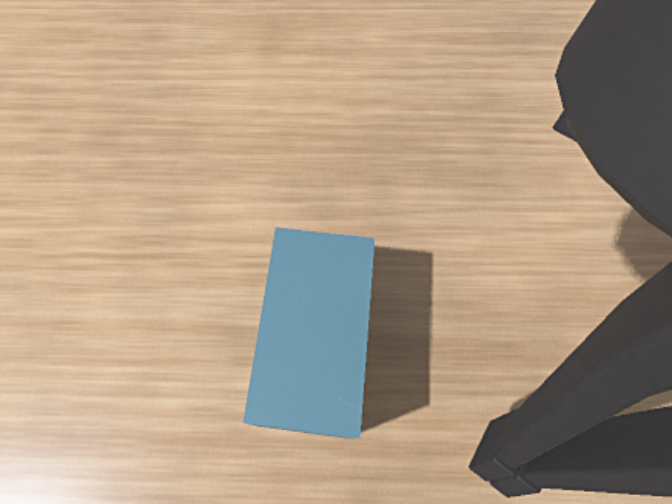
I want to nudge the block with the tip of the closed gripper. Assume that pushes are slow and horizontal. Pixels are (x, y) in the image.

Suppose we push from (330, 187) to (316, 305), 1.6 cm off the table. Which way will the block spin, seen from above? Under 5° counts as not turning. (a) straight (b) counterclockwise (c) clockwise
a
